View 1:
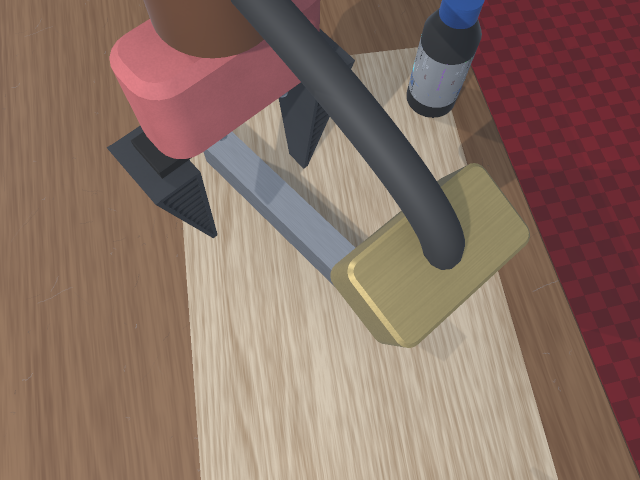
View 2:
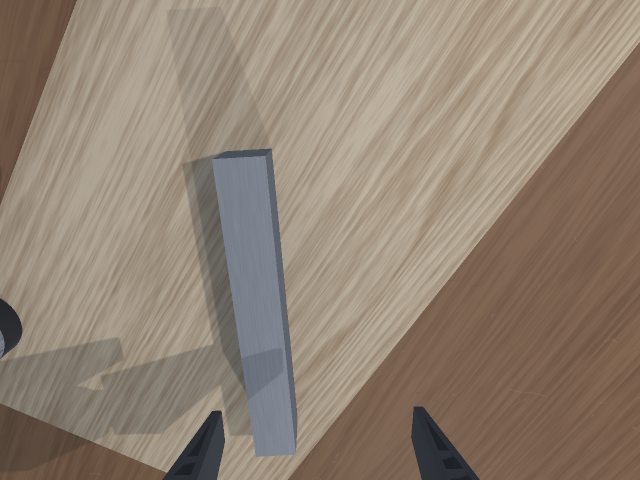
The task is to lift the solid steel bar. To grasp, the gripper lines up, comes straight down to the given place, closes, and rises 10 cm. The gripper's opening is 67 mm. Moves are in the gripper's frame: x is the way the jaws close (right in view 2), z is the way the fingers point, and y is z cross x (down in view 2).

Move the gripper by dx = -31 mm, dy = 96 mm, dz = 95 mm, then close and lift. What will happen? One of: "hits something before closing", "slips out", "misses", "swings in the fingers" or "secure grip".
swings in the fingers
